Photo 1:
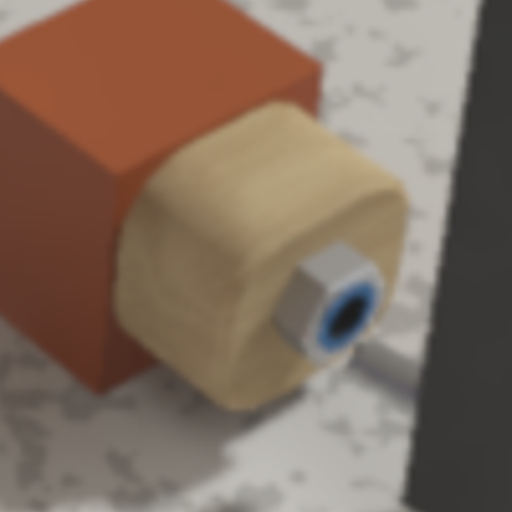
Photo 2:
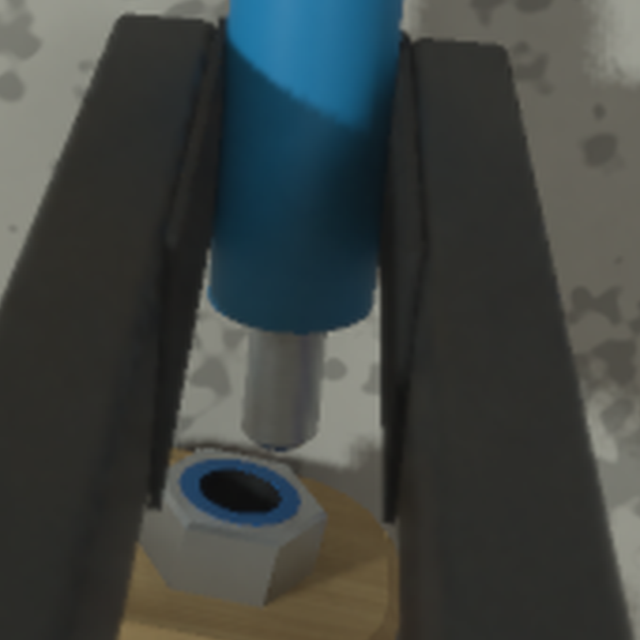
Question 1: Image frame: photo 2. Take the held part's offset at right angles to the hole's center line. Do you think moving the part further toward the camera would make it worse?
No

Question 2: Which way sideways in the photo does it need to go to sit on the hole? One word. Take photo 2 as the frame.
left

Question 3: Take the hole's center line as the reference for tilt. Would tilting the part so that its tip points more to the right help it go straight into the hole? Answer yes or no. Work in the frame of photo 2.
no

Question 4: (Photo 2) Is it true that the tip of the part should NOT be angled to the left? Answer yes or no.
no
